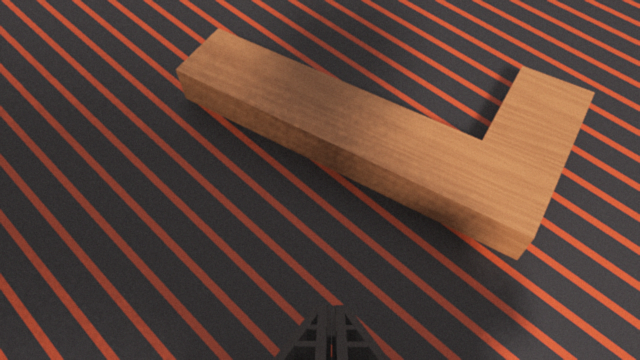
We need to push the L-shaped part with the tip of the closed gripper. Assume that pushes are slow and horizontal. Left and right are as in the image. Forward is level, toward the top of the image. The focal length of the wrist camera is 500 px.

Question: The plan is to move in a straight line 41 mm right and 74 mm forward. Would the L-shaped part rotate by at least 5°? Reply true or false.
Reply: true

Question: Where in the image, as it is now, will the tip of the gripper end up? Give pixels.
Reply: (443, 118)

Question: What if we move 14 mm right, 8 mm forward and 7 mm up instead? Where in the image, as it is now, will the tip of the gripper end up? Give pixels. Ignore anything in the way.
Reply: (382, 287)

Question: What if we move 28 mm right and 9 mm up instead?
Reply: (435, 314)
